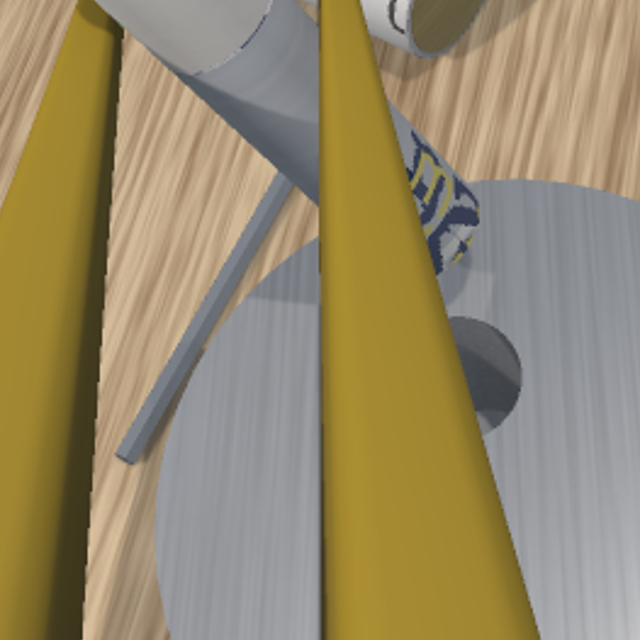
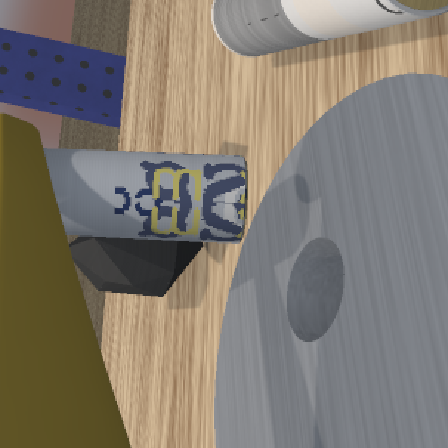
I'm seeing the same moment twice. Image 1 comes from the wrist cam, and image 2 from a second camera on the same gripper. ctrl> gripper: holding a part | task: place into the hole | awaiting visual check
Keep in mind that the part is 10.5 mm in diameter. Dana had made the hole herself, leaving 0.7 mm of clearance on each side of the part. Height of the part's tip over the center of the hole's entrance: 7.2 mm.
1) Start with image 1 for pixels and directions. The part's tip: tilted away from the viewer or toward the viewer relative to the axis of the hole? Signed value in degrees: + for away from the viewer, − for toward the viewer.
-9
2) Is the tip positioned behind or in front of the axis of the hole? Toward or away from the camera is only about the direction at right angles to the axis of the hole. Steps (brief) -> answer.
Image 1: tip at [429, 229], hole at [454, 377]
Image 2: tip at [243, 199], hole at [313, 289]
Let g be the gap along the axis, d the offset away from image 1's camera, and s the offset to the right in image 1
s ≈ 2.3 mm
In image 1 it looks 12.8 mm out along the axis: 0.44 g + 0.9 d - 0.02 s = 12.8
In image 2 it looks 9.5 mm out along the axis: 0.87 g + 0.37 d - 0.32 s = 9.5
Solving: g = 7.2 mm, d = 10.8 mm
Final answer: Behind
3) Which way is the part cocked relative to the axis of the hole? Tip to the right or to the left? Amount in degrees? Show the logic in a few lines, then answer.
Tip at [429, 229]
30 mm back along its center line: [234, 36]
If it were straight, that would be at [359, 23]
The difference has a component of 123.9 px to the left
At about 13.38 px/mm, that's 123.9 / 13.38 = 9.3 mm
Its rear end leans asin(9.3 / 30) = 18° that way, so its tip points to the right
Final answer: Right, 18 deg
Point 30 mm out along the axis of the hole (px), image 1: [388, 201]
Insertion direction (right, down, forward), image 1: [0.25, 0.60, 0.76]
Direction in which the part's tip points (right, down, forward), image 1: [0.56, 0.57, 0.60]
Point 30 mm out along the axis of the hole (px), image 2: [57, 239]
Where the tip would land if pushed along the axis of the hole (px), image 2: [298, 211]
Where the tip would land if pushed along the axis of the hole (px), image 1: [442, 268]
